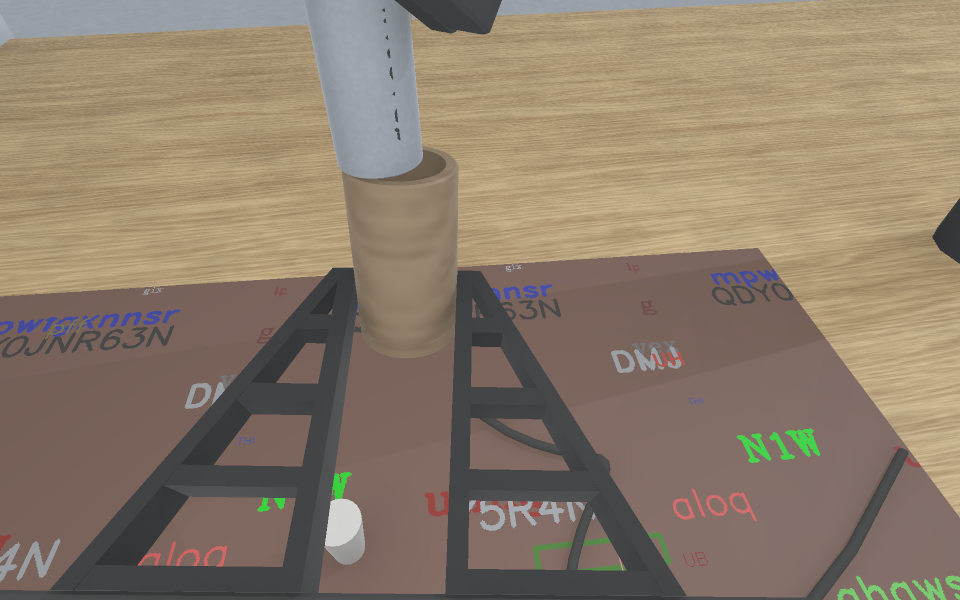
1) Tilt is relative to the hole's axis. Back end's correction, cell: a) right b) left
a
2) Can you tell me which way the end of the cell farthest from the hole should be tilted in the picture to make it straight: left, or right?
Right
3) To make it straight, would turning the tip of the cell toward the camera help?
Yes
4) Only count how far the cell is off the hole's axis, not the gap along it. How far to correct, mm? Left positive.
-3.2 mm
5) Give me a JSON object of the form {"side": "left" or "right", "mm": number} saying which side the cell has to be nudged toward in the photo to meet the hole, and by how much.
{"side": "right", "mm": 3.2}
